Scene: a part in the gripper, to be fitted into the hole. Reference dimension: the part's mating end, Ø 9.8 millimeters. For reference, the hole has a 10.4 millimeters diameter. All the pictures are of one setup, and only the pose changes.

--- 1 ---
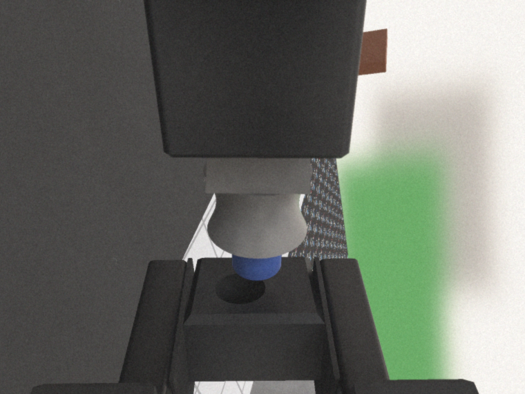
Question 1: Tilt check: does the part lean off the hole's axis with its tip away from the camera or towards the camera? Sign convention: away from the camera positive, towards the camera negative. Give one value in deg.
8
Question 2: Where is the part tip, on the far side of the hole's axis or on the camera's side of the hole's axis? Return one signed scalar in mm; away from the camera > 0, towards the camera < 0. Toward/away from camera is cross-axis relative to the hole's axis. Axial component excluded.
-0.1
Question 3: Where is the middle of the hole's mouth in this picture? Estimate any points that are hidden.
x=240, y=287

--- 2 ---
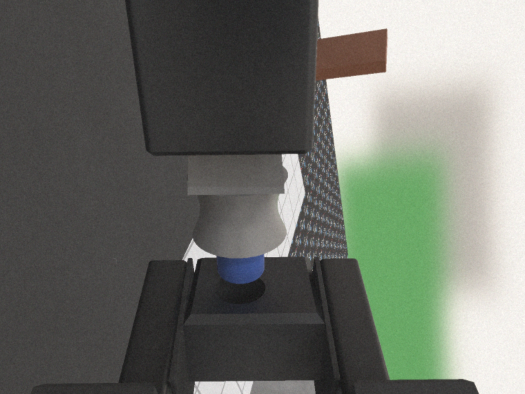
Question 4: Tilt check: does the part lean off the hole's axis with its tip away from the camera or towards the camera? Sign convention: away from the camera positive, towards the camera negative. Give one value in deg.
2
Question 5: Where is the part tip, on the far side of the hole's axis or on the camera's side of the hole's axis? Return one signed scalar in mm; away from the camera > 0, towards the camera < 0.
2.6
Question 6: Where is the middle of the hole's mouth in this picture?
x=240, y=287

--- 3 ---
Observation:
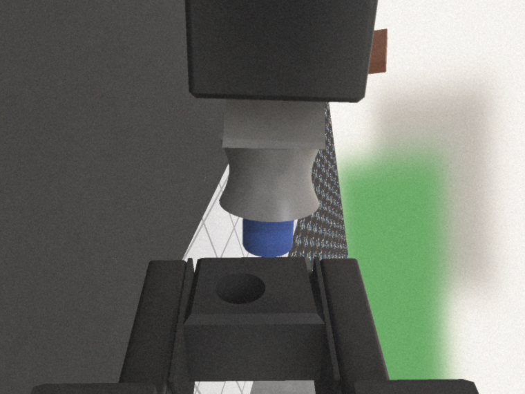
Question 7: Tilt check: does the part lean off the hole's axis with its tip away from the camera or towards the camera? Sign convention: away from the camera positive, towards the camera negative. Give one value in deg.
-3
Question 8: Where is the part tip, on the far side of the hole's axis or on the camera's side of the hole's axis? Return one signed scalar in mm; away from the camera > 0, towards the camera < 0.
0.1
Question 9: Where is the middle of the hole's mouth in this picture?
x=240, y=287

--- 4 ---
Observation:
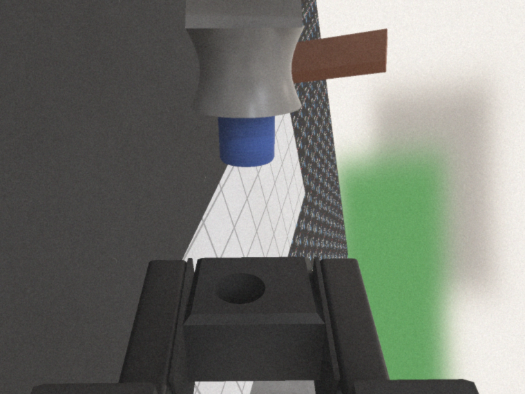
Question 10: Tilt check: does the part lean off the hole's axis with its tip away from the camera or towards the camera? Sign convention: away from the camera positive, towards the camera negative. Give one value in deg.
0
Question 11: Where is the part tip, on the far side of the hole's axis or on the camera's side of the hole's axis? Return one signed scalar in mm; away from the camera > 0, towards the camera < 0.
0.9
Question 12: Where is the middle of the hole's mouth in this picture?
x=240, y=287

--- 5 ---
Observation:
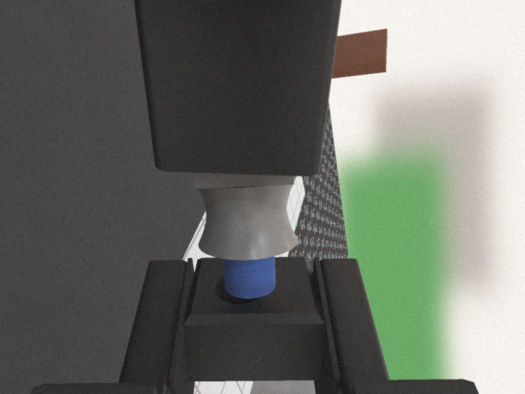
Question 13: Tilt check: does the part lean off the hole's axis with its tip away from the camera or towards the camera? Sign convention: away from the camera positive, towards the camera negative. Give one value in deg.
-11
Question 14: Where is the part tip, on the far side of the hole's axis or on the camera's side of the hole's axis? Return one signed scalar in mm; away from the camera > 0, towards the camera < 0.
-4.1
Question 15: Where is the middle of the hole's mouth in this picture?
x=240, y=287

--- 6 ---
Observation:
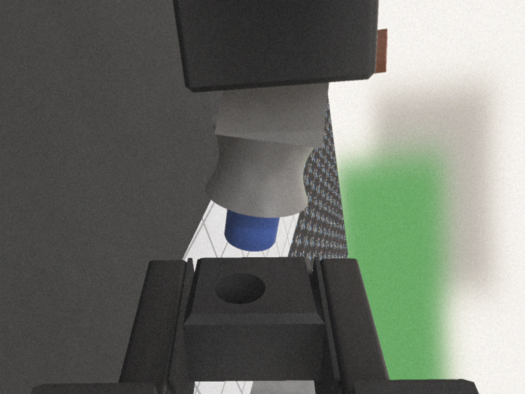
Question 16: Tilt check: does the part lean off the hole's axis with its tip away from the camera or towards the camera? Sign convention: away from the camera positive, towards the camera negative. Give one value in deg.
0
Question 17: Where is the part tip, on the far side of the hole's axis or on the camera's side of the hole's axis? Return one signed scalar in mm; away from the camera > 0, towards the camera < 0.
-1.6
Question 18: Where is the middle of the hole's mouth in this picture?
x=240, y=287

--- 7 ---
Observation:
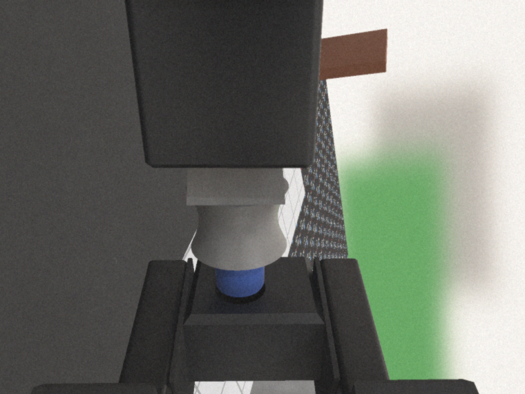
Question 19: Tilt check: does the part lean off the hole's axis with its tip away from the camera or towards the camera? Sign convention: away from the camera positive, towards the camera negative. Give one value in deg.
0
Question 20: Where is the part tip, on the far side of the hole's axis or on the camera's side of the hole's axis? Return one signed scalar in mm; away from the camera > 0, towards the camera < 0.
0.0
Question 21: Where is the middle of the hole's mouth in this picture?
x=240, y=287

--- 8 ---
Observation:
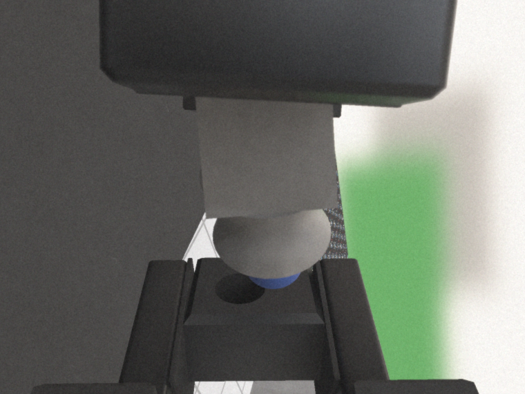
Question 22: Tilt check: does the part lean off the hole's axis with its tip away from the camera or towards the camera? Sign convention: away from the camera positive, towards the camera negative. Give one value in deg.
19
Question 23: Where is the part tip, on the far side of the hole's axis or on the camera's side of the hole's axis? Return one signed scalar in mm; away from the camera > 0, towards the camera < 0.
-9.1
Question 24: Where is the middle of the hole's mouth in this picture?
x=240, y=287
